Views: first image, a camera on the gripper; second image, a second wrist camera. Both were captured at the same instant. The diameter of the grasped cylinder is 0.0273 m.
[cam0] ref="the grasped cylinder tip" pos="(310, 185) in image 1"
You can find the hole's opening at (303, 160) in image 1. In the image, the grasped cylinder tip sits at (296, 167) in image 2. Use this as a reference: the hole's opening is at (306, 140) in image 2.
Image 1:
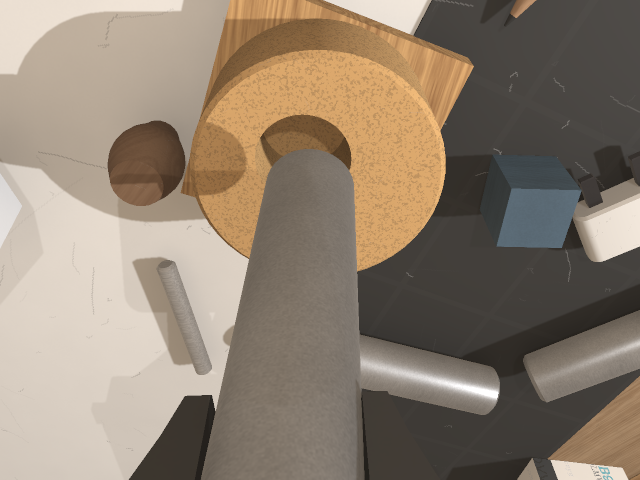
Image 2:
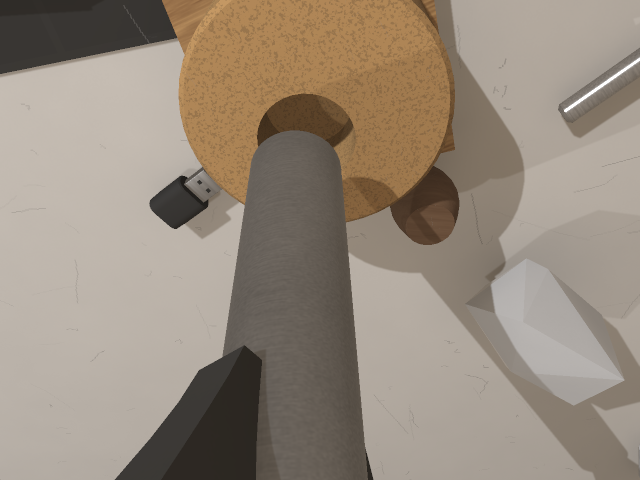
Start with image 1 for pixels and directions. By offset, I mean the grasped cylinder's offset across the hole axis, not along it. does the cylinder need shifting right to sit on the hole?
no

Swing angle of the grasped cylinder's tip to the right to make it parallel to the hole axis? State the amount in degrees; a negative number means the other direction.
-2

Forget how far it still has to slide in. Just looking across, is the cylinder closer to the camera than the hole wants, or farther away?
closer

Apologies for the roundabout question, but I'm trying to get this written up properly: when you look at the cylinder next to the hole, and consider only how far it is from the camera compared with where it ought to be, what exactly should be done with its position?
Move it farther from the camera
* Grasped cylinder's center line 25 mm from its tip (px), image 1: (306, 231)
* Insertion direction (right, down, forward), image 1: [-0.02, -0.58, 0.81]
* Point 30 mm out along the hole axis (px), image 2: (304, 188)
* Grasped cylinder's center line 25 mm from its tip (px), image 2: (294, 216)
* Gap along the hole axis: 20.2 mm
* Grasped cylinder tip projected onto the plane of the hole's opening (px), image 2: (298, 137)
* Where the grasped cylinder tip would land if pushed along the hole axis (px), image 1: (310, 156)

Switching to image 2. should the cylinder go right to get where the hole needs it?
yes

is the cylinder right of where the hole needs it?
no
